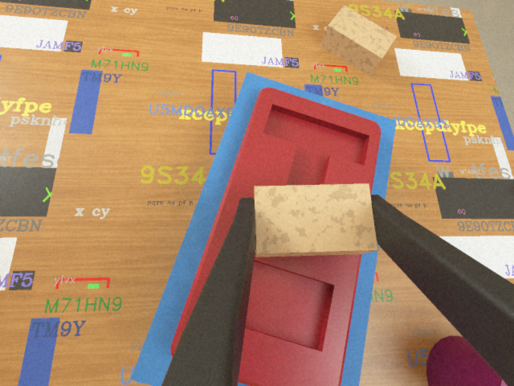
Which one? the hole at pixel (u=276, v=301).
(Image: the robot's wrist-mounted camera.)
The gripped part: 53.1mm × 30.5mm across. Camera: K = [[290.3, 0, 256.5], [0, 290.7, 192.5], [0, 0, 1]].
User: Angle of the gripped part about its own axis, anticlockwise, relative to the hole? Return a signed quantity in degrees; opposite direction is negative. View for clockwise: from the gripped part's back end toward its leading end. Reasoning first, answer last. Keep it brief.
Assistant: Across its leading end, its midline runs from (303, 197) to (308, 255)
Matched to the hole, that would run from (312, 198) to (298, 254)
So it's rolled about 18° anticlockwise
=> +18
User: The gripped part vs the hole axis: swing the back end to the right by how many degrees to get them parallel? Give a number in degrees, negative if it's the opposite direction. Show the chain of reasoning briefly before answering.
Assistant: Leading end at (306, 225)
20 mm back along its center line: (313, 218)
If it were straight, that would be at (318, 216)
The difference has a component of 5.0 px to the left
At about 2.14 px/mm, that's 5.0 / 2.14 = 2.3 mm
Its back end leans asin(2.3 / 20) = 7° that way, so its leading end points to the right
=> +7
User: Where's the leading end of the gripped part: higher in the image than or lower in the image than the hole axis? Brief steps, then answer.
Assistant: Leading end at (306, 225), hole at (276, 301)
Gap along the axis ≈ 4.7 mm
Pushed straight in, it lands at (303, 227)
Its miss has a component of 73.8 px toward the top of the picture
Scale that way ≈ 2.01 px/mm
Offset = 73.8 / 2.01 = 36.7 mm
=> higher
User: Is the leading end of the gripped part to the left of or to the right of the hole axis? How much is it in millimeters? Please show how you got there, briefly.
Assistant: Leading end at (306, 225), hole at (276, 301)
Gap along the axis ≈ 4.7 mm
Pushed straight in, it lands at (303, 227)
Its miss has a component of 29.8 px to the right
Scale that way ≈ 1.92 px/mm
Offset = 29.8 / 1.92 = 15.5 mm
=> right, 15.5 mm
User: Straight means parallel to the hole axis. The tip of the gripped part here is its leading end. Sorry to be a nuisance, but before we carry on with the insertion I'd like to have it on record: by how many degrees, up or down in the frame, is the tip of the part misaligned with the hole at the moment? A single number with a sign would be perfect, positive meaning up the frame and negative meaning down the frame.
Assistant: +2°
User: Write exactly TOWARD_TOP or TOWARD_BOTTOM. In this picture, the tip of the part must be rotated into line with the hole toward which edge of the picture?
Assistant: TOWARD_BOTTOM
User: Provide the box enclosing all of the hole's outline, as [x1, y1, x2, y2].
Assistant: [212, 253, 334, 351]
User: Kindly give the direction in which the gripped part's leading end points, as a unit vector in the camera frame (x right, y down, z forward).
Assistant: [-0.01, 0.27, 0.96]
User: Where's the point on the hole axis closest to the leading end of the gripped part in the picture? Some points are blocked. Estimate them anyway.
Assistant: (278, 301)
